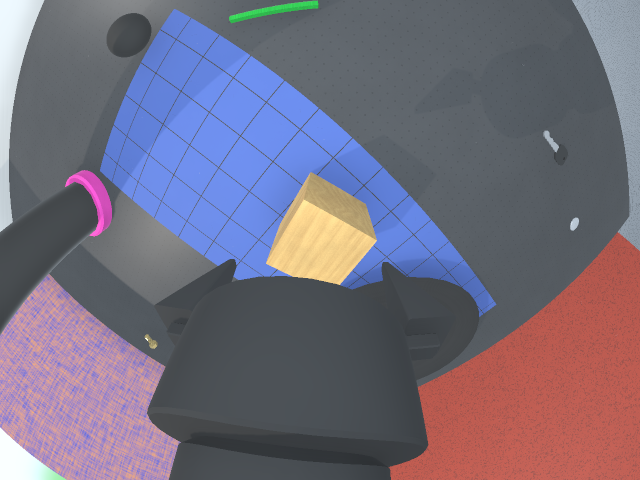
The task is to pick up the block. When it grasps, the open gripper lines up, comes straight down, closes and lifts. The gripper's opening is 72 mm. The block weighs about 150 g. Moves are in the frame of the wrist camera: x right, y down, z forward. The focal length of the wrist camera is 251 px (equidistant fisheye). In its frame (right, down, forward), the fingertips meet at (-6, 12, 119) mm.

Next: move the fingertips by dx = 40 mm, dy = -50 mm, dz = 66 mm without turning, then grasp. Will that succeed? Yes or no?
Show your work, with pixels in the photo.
Open fingertips: (316, 188) and (409, 191)
Their height above the table: 40 mm
Way in: a finger hits the block at (311, 204).
Answer: No

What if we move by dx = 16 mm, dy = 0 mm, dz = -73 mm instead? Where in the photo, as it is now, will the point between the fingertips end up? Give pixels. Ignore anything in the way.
(372, 301)

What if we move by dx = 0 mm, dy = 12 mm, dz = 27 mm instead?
(309, 279)

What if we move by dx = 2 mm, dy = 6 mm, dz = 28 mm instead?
(312, 269)

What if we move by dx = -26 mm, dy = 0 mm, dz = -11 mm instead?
(247, 266)

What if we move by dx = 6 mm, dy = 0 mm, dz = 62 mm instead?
(319, 256)

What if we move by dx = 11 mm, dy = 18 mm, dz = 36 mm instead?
(328, 287)

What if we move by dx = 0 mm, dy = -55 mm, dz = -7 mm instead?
(306, 149)

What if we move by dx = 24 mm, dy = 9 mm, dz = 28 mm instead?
(349, 274)
